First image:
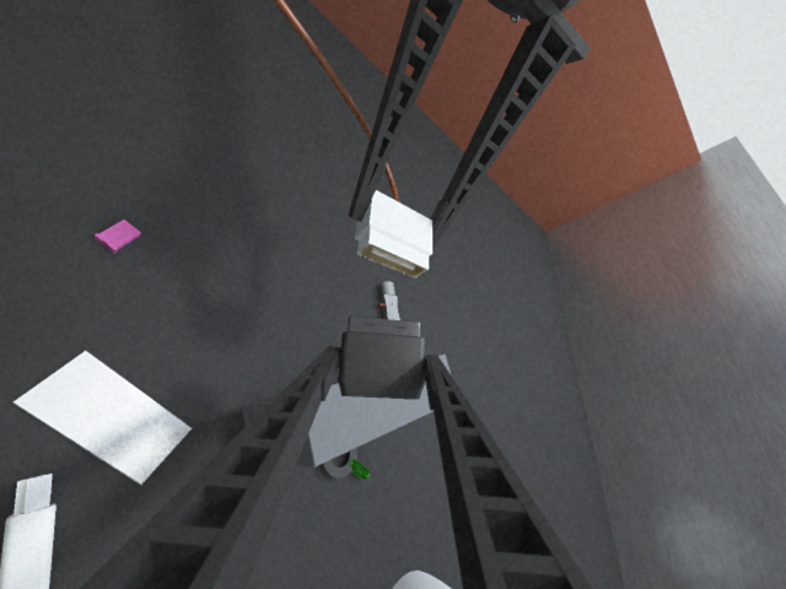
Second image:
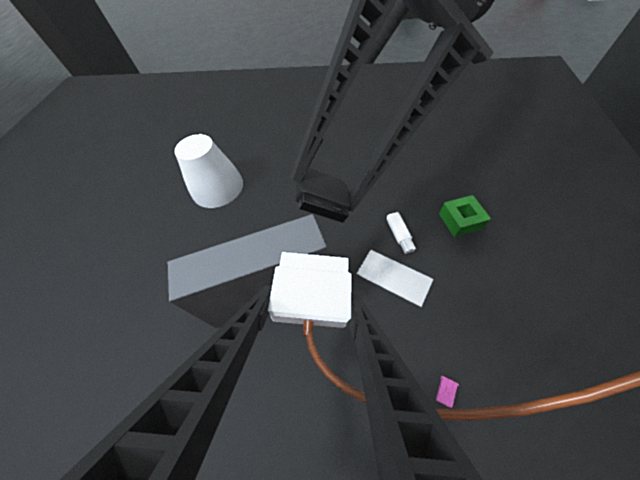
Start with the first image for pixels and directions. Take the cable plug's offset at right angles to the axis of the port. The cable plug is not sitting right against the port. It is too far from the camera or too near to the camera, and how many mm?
Too near to the camera, by 1.5 mm.
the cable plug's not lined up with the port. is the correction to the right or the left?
to the right
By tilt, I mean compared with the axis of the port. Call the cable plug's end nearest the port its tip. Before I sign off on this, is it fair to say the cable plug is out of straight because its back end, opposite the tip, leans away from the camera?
Yes
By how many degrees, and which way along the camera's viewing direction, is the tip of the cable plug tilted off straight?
10° toward the camera
